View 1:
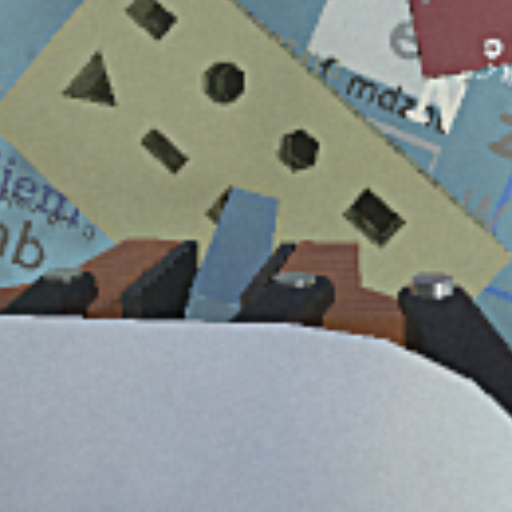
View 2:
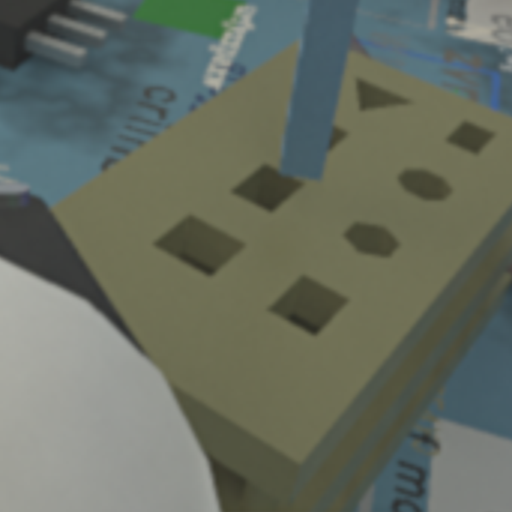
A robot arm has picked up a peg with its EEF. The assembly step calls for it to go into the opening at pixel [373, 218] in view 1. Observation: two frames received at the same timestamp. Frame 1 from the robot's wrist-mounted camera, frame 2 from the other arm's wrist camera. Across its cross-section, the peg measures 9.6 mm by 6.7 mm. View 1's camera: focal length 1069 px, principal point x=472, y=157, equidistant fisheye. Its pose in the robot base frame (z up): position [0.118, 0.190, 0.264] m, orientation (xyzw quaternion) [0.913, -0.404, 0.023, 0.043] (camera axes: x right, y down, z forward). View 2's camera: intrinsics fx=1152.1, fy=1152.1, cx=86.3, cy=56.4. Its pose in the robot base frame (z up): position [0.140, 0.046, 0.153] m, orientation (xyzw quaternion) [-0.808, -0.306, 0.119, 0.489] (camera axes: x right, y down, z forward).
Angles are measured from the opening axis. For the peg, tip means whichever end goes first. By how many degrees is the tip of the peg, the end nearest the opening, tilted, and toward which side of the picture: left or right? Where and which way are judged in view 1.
5° to the left
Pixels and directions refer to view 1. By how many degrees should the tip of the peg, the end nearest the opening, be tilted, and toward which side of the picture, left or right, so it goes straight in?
5° to the right
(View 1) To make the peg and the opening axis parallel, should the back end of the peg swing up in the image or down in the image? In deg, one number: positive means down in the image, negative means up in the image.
-4
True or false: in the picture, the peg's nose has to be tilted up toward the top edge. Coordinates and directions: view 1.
False
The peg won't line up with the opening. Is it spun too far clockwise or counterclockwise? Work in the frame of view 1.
It's spun 26° too far counterclockwise.
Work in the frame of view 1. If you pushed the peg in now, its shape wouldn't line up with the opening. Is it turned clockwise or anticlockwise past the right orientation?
It's turned anticlockwise past it.
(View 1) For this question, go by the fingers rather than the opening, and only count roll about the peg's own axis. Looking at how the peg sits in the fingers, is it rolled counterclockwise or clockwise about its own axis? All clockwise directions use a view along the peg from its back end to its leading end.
Clockwise
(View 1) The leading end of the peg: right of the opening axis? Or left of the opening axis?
Left
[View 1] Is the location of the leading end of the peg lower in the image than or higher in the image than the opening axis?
Higher
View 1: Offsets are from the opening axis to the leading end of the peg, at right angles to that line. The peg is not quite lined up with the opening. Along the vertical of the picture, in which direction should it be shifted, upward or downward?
Downward
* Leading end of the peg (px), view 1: x=251, y=208
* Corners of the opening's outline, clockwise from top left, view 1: x=367, y=187, x=406, y=221, x=380, y=250, x=341, y=215
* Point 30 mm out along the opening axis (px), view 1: x=371, y=238
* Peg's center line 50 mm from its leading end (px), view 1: x=237, y=265
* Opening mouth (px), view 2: x=308, y=304
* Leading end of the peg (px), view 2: x=301, y=159
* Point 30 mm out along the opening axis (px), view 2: x=354, y=134
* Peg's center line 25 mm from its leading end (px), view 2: x=326, y=30
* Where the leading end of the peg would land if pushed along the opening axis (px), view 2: x=291, y=203
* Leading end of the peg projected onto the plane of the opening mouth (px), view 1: x=257, y=204
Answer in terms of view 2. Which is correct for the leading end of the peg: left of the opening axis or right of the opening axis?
Left
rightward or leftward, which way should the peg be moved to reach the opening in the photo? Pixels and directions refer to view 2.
rightward
